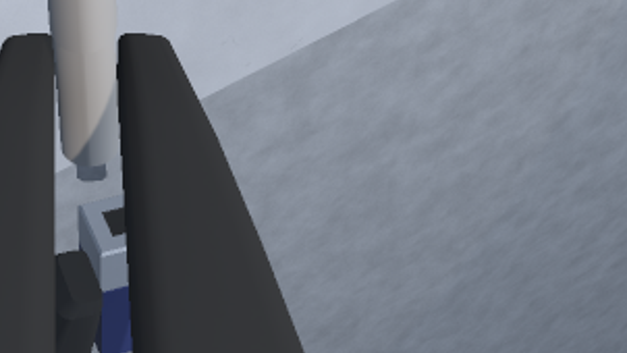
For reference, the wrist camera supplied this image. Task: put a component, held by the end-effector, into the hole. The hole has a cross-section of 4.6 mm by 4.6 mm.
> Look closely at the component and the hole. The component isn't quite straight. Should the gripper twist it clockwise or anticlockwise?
anticlockwise
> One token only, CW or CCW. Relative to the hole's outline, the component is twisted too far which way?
CW
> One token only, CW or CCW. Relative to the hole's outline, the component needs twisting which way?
CCW
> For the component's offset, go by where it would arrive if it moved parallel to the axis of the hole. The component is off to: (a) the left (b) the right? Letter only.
a
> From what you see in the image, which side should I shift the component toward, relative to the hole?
The right
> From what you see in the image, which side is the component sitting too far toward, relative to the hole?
The left
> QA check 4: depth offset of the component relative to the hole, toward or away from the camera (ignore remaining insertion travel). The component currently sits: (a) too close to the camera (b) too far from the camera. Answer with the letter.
a
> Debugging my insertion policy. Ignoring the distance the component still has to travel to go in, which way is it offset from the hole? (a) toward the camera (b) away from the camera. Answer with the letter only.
a
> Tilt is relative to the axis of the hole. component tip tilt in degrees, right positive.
2
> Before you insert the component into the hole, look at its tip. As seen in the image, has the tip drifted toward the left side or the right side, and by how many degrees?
The right side, 2 degrees
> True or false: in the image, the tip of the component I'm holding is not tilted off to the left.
True
